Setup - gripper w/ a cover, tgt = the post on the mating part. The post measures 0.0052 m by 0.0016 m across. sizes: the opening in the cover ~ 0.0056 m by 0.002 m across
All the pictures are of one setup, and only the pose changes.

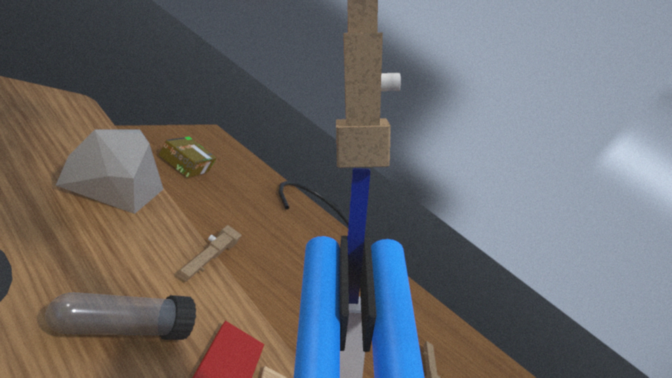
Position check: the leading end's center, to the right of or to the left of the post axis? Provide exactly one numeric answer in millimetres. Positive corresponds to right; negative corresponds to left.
0
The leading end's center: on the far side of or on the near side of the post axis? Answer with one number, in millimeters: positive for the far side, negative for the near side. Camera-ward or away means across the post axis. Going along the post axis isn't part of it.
0
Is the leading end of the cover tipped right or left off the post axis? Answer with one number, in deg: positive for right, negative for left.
4
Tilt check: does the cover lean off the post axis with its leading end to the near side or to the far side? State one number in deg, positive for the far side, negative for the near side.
-2
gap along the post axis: 2 mm

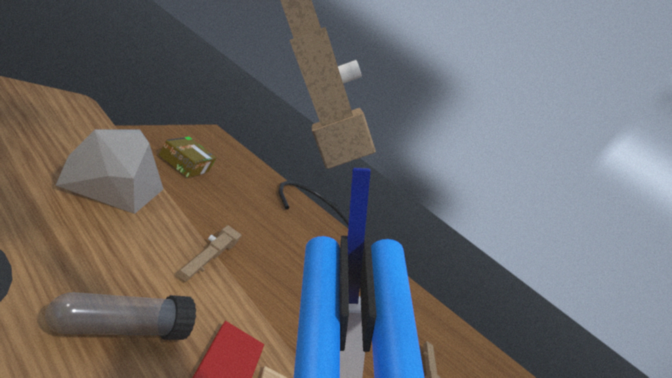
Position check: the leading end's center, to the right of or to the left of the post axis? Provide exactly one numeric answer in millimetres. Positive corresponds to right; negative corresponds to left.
-4
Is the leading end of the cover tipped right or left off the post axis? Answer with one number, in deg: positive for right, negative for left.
22
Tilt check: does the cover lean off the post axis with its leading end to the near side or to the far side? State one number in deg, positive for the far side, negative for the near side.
-2
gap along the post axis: 4 mm

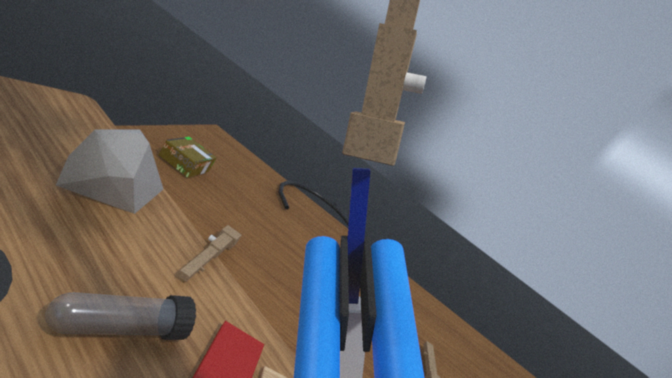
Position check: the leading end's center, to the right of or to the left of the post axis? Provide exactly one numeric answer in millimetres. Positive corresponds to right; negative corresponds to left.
2
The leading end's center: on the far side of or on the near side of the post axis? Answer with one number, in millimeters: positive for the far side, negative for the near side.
-1
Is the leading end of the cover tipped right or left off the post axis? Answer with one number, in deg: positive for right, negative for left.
-8
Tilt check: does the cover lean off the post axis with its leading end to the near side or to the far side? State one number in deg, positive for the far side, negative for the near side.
-9
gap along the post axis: 4 mm
